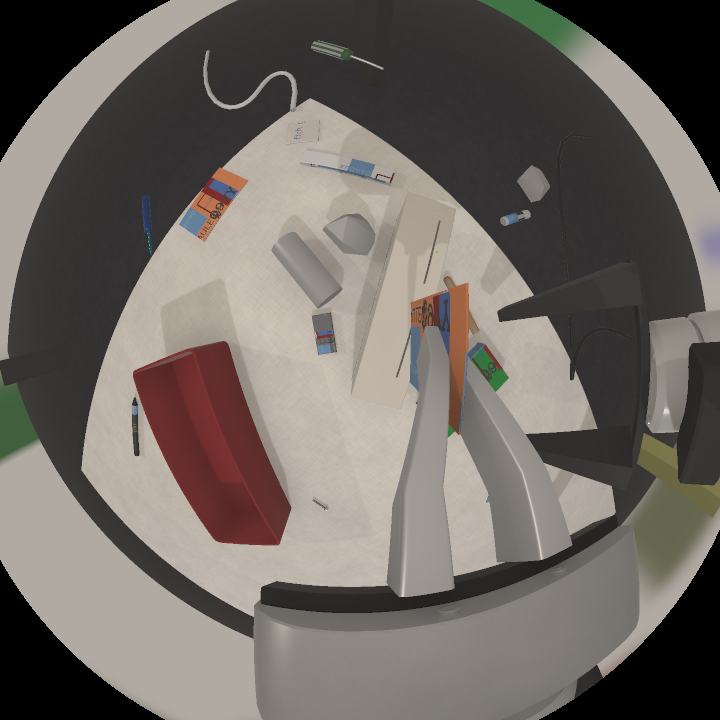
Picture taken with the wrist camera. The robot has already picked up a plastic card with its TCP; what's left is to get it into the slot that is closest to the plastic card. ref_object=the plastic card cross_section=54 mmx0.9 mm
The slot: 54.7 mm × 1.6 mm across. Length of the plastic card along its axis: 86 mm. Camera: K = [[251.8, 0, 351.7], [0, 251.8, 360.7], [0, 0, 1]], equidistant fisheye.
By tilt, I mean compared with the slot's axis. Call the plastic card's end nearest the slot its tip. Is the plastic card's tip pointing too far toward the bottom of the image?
Yes
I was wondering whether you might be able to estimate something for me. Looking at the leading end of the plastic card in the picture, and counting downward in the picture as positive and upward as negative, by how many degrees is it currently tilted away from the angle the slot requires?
+2°
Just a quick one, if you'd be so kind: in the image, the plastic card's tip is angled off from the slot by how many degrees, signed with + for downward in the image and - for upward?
+2°
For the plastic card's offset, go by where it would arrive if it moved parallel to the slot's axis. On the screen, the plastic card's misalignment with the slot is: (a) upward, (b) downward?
(a) upward
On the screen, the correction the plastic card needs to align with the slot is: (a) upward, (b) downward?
(b) downward
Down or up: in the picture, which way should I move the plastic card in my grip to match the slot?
down
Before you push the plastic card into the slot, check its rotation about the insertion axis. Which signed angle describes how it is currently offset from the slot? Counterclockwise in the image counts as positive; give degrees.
+16°
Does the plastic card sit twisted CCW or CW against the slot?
It sits twisted 16° CCW.
